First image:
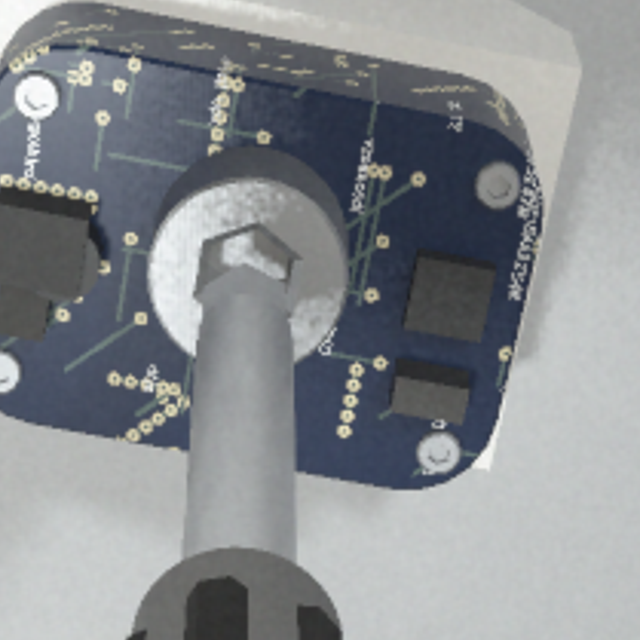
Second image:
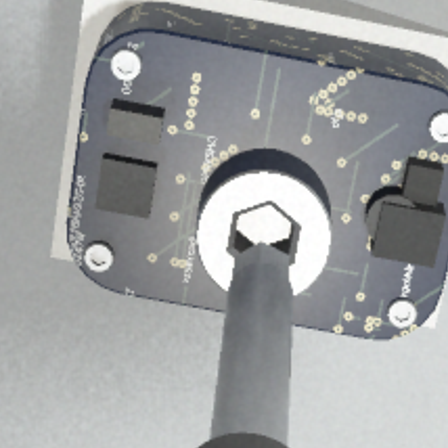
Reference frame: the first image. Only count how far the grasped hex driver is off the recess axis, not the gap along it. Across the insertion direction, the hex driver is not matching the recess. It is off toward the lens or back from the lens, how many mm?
Toward the lens, 0.9 mm.
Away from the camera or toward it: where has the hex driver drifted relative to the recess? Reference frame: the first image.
Toward it
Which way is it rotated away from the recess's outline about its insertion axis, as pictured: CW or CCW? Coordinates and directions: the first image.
CCW
